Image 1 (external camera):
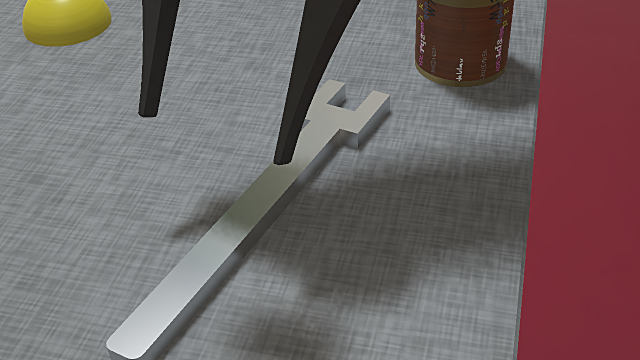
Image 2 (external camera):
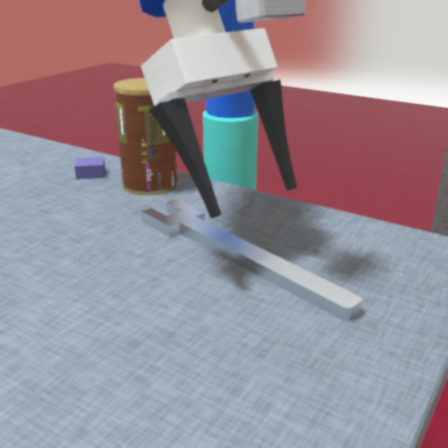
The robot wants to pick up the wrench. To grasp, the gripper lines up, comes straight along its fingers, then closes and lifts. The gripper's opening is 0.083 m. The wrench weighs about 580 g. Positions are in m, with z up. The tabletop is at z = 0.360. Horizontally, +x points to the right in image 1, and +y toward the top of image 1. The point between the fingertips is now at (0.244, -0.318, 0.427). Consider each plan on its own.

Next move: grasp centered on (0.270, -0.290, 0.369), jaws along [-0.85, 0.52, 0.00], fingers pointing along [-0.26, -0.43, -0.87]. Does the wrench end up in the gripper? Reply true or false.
true

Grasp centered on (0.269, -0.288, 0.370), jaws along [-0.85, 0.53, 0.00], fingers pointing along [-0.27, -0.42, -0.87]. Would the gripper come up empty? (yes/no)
no

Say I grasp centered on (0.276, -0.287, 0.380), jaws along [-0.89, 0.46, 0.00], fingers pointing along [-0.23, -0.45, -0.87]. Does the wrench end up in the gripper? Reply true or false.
false

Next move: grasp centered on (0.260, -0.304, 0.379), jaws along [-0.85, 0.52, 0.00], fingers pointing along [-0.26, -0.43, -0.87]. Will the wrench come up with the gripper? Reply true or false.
false

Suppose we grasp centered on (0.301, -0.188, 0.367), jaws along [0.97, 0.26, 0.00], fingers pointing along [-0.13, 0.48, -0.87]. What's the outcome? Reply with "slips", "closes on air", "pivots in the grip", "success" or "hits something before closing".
pivots in the grip

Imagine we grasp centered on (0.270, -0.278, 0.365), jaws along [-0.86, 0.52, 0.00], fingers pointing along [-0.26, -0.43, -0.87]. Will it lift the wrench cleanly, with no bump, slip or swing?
Yes

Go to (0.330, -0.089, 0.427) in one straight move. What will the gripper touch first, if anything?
The can

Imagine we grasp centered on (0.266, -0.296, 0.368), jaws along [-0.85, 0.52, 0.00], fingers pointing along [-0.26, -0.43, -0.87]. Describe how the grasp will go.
It's held firmly, and lifts cleanly.

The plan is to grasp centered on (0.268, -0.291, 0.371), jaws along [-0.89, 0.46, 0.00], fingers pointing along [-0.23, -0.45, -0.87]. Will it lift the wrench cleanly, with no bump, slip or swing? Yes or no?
Yes

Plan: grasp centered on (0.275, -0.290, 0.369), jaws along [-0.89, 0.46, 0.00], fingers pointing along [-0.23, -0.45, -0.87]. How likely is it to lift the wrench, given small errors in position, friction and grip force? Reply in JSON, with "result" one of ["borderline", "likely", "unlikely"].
{"result": "likely"}
